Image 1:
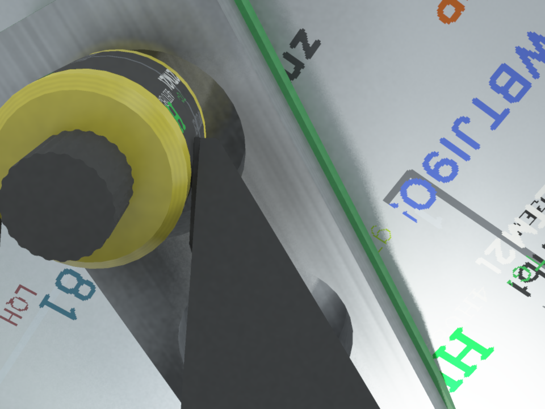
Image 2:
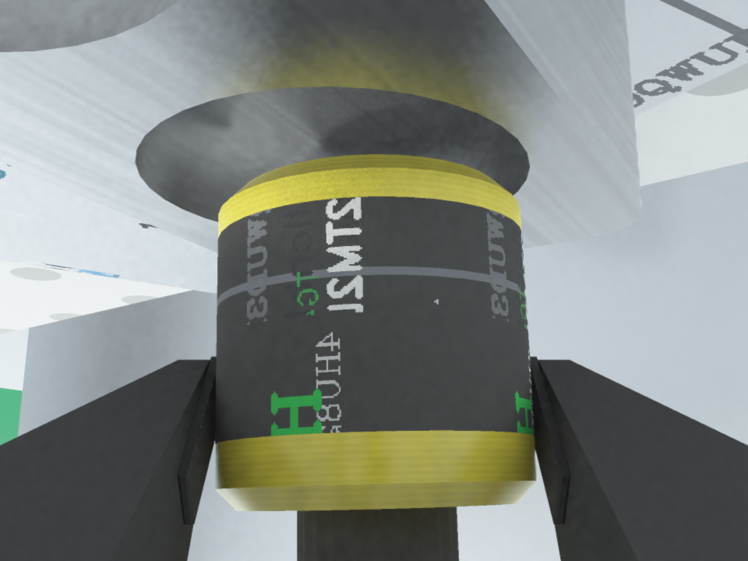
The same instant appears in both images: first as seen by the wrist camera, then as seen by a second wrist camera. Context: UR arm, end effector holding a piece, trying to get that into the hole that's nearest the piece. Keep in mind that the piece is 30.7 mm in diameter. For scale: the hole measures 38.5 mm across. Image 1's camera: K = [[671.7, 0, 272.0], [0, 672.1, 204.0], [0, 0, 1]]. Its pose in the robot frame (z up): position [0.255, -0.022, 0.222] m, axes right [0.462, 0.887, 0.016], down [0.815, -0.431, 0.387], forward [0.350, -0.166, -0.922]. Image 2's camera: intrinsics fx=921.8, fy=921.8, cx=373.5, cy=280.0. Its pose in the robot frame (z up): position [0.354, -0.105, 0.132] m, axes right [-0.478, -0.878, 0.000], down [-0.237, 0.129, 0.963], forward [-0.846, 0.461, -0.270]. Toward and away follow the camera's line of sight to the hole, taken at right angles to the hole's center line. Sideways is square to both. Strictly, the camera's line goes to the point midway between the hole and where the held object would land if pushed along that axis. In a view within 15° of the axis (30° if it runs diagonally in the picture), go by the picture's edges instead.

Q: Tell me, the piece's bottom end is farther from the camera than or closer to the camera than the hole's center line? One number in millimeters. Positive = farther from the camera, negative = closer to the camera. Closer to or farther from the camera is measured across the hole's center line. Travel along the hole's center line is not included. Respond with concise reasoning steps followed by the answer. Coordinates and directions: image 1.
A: Image 1: leading end at (126, 130), hole at (146, 149)
Image 2: leading end at (369, 200), hole at (334, 177)
Let g be the gap along the axis, d the offset away from image 1's camera, and s the offset to the right in image 1
s ≈ -5.1 mm
In image 1 it looks -1.6 mm out along the axis: 0.35 g + 0.94 d + 0.05 s = -1.6
In image 2 it looks 2.3 mm out along the axis: 0.93 g - 0.33 d - 0.18 s = 2.3
Solving: g = 0.9 mm, d = -1.8 mm
Answer: -1.8
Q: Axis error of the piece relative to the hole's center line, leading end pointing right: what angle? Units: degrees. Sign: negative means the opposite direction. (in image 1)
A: 3
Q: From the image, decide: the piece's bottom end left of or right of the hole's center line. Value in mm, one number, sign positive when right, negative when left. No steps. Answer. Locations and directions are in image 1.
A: -5.1
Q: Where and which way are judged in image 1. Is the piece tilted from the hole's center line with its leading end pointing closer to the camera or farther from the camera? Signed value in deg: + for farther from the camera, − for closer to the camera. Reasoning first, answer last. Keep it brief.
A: Leading end at (126, 130)
30 mm back along its center line: (83, 178)
If it were straight, that would be at (89, 187)
The difference has a component of 5.0 px closer to the camera
At about 6.12 px/mm, that's 5.0 / 6.12 = 0.8 mm
Its rear end leans asin(0.8 / 30) = 2° that way, so its leading end points farther from the camera
Answer: 2
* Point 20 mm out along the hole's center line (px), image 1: (127, 187)
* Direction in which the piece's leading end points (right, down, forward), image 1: [0.01, -0.34, 0.94]
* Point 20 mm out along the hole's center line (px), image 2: (331, 377)
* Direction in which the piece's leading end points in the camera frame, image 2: [-0.02, -0.97, 0.22]
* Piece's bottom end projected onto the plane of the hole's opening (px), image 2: (369, 192)
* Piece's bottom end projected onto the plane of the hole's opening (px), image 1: (127, 128)
